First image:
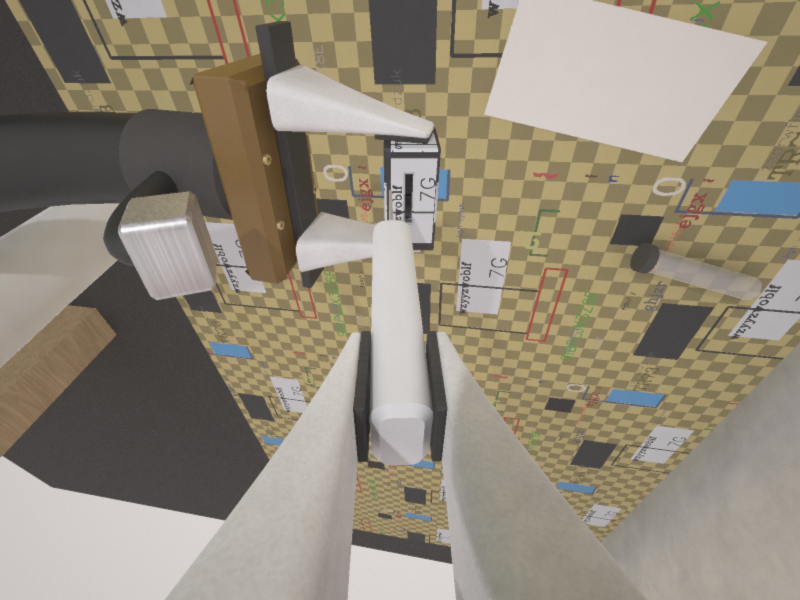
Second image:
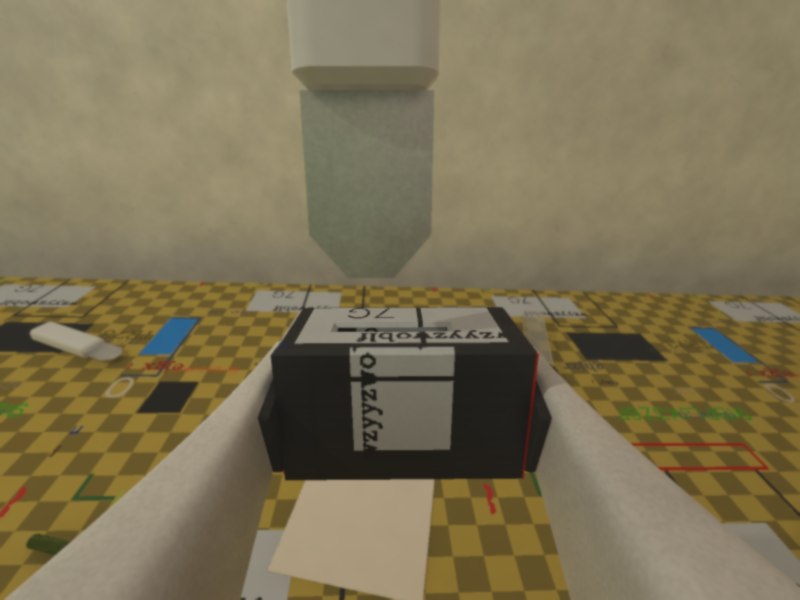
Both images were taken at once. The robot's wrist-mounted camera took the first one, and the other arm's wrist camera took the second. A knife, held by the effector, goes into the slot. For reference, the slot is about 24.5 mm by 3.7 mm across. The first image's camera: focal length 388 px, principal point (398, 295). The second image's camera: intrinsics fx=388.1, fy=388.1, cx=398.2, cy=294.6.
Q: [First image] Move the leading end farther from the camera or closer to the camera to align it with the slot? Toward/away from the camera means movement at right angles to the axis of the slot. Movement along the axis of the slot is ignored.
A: farther
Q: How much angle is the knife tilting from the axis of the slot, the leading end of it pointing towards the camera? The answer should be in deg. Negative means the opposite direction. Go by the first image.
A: 0
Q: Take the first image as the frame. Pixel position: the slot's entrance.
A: (408, 200)
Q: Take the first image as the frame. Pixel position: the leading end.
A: (390, 206)
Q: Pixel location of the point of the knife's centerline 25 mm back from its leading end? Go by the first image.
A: (391, 236)
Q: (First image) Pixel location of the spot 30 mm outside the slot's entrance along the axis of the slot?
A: (410, 233)
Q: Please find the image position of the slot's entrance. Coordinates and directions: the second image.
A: (392, 326)
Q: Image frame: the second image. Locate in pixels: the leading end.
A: (371, 277)
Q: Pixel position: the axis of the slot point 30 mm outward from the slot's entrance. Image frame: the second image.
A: (391, 184)
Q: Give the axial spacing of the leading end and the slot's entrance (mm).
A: 13.6
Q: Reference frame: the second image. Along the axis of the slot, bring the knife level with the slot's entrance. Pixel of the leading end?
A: (373, 343)
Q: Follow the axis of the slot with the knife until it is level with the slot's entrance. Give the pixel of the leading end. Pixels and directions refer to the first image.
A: (390, 192)
